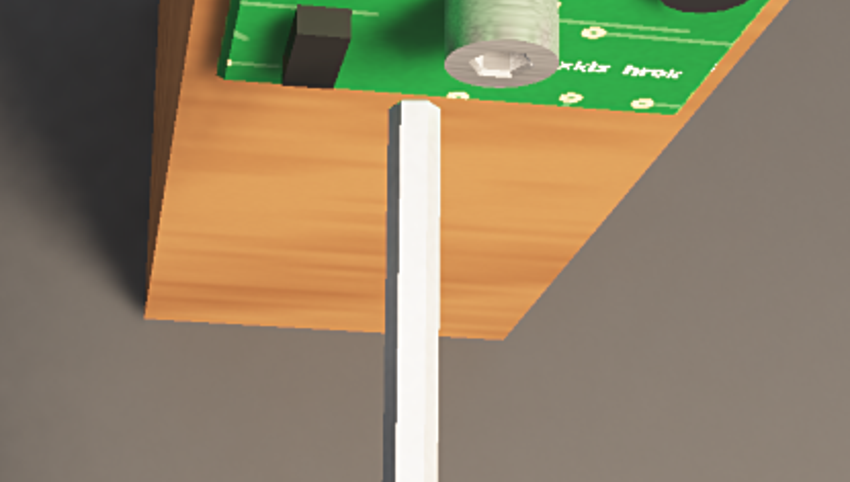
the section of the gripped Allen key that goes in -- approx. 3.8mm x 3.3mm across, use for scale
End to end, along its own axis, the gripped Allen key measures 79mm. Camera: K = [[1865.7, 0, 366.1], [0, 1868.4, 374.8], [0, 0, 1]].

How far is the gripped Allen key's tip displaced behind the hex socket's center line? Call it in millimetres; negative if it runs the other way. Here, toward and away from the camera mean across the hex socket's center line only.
0
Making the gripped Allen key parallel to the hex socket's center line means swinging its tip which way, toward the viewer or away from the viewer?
away
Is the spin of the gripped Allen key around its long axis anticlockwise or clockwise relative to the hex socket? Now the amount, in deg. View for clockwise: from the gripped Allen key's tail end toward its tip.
anticlockwise, 10 degrees
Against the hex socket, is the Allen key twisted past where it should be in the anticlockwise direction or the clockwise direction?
anticlockwise
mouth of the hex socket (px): [501, 64]
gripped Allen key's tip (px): [414, 106]
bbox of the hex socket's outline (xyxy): [475, 53, 528, 75]
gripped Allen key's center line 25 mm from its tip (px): [410, 450]
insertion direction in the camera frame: [0.01, -0.97, 0.26]
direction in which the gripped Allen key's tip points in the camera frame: [0.02, -0.98, 0.21]
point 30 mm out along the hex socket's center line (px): [503, 474]
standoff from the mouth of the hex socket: 3 mm
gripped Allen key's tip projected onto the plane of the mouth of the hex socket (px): [414, 67]
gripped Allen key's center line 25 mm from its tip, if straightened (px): [411, 447]
